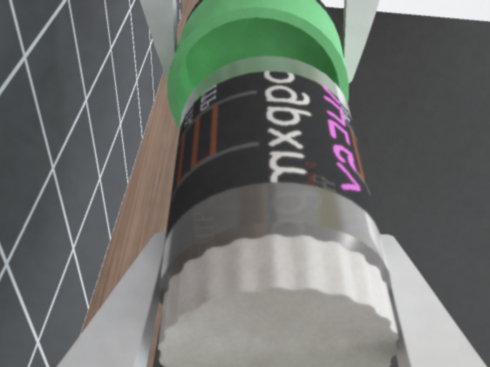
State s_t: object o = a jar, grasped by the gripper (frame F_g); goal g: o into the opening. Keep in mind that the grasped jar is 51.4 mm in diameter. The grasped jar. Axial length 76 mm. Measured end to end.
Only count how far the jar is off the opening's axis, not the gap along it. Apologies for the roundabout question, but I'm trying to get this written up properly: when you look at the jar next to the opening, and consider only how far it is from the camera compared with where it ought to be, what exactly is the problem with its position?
It's too far from the camera

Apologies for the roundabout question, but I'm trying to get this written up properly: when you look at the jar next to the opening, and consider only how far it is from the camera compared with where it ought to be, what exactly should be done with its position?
Move it closer to the camera

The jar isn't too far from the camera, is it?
Yes, it is.

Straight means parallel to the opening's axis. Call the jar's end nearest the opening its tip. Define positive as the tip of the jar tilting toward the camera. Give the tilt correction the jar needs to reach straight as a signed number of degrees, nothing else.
-5

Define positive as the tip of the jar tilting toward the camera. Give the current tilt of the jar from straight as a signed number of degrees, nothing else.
5

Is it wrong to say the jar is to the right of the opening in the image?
No

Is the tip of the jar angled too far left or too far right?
Too far left

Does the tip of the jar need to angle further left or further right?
Further right
